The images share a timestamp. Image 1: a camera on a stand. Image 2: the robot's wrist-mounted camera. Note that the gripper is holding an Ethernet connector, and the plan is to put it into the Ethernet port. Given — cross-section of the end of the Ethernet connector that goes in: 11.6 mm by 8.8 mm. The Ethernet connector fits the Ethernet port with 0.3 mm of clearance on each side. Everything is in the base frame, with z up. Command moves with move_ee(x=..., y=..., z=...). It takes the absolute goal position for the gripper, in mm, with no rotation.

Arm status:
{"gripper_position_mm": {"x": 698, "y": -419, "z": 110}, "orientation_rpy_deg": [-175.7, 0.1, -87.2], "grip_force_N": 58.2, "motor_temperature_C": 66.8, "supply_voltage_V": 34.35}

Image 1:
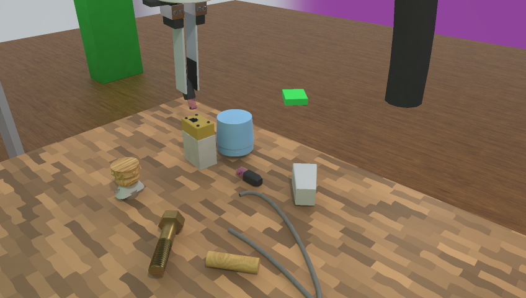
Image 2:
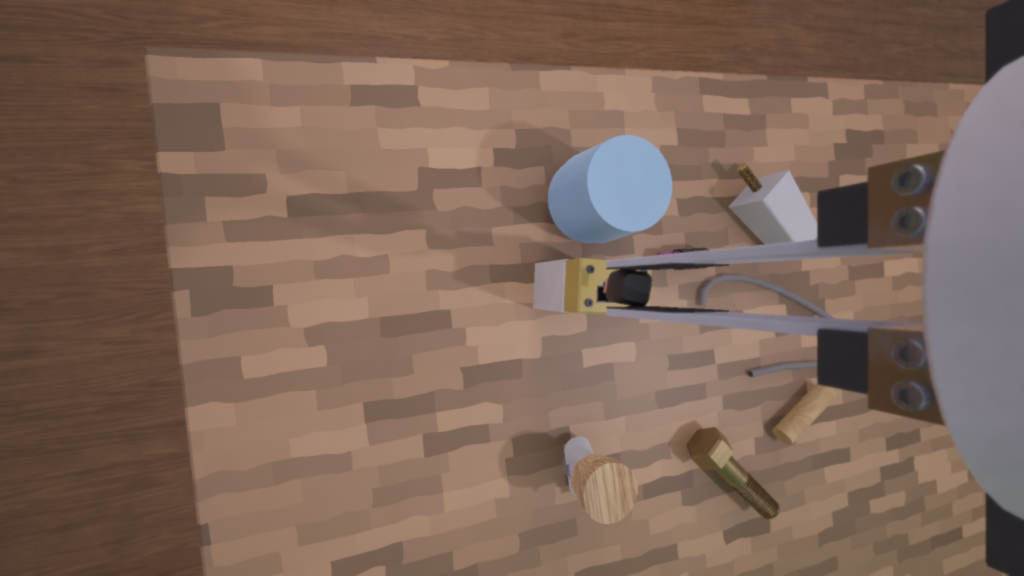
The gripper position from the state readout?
{"x": 698, "y": -419, "z": 110}
